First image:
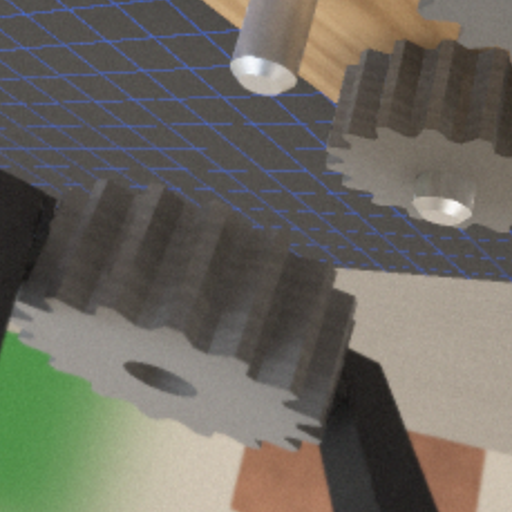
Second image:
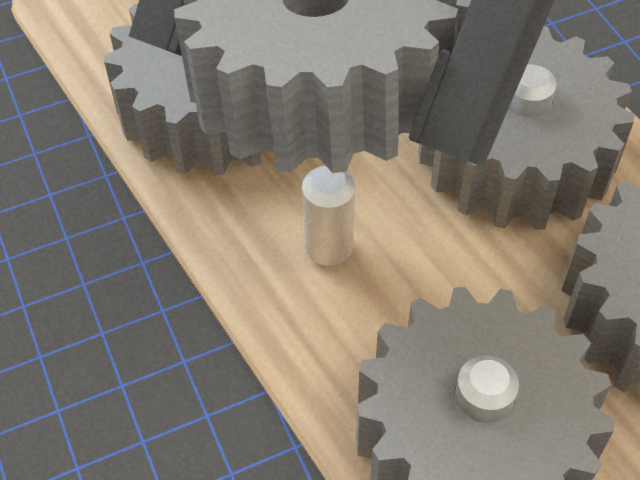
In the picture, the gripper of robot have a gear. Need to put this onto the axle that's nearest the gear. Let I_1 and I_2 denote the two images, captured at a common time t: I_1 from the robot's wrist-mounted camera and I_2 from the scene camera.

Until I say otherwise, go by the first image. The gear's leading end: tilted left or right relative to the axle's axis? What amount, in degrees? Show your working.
Leading end at [203, 265]
10 mm back along its center line: [181, 324]
If it were straight, that would be at [185, 328]
The difference has a component of 5.1 px left
At about 6.63 px/mm, that's 5.1 / 6.63 = 0.8 mm
Its tail end leans asin(0.8 / 10) = 5° that way, so its leading end points right
Answer: Right, 5°
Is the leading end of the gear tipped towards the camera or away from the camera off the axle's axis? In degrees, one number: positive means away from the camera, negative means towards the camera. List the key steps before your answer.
Leading end at [203, 265]
10 mm back along its center line: [181, 324]
If it were straight, that would be at [185, 328]
The difference has a component of 1.5 px towards the camera
At about 1.29 px/mm, that's 1.5 / 1.29 = 1.2 mm
Its tail end leans asin(1.2 / 10) = 7° that way, so its leading end points away from the camera
Answer: 7
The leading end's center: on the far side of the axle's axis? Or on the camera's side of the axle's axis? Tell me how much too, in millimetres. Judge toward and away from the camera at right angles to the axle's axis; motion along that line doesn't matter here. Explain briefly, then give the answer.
The first image: leading end at [203, 265], axle at [259, 84]
The second image: leading end at [321, 82], axle at [328, 180]
Let g be the gap along the axis, d the offset away from the first image's camera, and s the offset to the right in the first image
s ≈ -0.8 mm
In the first image it looks 29.5 mm out along the axis: 0.91 g + 0.41 d = 29.5
In the second image it looks 18.3 mm out along the axis: 0.62 g - 0.76 d - 0.2 s = 18.3
Solving: g = 31.6 mm, d = 1.9 mm
Answer: Far side, 1.9 mm
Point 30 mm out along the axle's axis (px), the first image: [211, 254]
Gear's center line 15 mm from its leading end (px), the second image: [317, 15]
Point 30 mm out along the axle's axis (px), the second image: [328, 82]
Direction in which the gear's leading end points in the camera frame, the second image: [0.05, 0.67, 0.74]
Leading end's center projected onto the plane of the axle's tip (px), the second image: [323, 185]
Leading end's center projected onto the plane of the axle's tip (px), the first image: [254, 87]
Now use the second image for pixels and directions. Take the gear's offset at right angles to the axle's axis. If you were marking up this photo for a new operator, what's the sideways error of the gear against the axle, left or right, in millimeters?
Left, 1.2 mm
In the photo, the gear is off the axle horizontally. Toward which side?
The left side
